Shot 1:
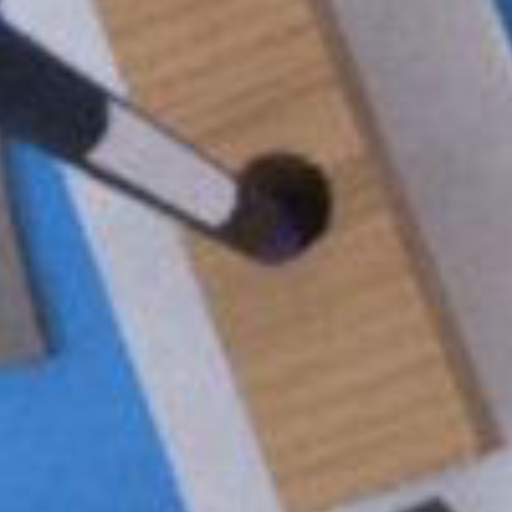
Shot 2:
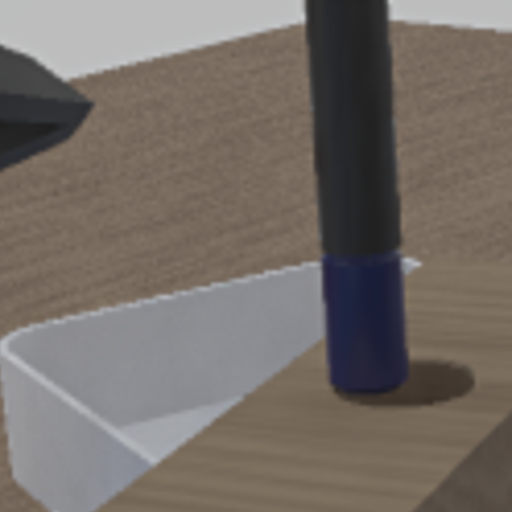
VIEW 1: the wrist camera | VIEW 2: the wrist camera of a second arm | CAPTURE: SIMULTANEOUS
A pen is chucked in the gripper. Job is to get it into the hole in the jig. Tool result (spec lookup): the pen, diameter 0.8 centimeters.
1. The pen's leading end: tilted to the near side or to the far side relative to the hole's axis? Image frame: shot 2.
Near side
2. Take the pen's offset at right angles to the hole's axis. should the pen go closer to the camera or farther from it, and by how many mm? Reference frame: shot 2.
farther from the camera, 2.6 mm
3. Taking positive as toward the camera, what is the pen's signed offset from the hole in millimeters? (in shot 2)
+2.6 mm
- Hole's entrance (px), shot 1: (279, 204)
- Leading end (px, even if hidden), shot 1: (272, 237)
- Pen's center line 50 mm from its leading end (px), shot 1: (178, 182)
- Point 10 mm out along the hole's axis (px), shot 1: (265, 197)
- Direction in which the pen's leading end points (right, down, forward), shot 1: [0.31, 0.08, 0.95]
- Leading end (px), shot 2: (369, 386)
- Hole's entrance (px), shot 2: (405, 382)
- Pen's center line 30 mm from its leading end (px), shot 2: (351, 89)
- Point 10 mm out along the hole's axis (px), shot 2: (399, 287)
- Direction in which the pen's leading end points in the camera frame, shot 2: [0.07, 0.97, 0.24]
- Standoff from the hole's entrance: 0.7 mm
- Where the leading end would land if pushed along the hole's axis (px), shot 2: (369, 393)
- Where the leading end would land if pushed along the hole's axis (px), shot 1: (273, 237)
